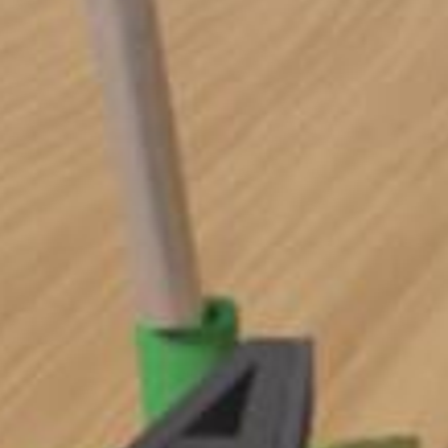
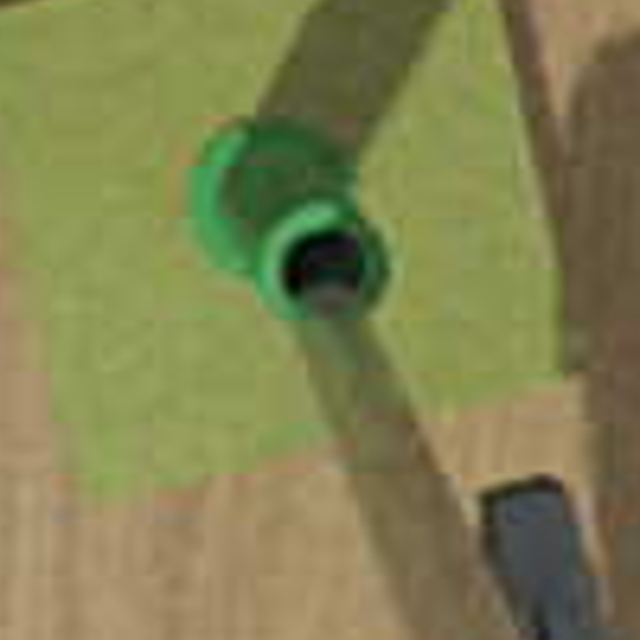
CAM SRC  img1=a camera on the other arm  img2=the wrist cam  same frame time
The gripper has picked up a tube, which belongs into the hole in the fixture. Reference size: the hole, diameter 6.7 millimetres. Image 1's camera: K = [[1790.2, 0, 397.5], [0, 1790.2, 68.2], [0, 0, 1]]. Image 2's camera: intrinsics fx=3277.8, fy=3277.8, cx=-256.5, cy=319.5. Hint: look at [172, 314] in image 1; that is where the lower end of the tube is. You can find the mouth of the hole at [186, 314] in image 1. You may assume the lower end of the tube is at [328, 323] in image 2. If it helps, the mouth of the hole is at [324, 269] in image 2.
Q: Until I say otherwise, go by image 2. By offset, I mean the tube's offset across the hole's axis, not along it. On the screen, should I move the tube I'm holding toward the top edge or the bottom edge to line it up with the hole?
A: top
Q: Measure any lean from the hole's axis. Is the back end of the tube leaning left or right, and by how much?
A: Left, 3°
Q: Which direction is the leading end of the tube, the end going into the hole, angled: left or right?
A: right
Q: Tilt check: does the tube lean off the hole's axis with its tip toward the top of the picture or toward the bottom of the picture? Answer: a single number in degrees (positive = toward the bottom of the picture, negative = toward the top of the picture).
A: -1
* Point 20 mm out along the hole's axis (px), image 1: [169, 122]
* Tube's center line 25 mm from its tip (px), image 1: [131, 68]
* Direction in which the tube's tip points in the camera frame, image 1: [0.12, 0.95, 0.28]
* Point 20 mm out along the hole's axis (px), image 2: [371, 332]
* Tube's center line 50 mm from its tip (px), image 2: [416, 533]
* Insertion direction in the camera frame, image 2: [0.00, -0.24, 0.97]
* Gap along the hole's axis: 2 mm
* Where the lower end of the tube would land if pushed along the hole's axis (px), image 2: [324, 318]
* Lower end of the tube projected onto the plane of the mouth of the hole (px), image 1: [173, 330]
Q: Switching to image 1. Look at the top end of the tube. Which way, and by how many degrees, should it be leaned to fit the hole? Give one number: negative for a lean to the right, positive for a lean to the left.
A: -4°
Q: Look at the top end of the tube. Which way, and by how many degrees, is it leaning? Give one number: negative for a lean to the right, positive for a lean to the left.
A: +4°
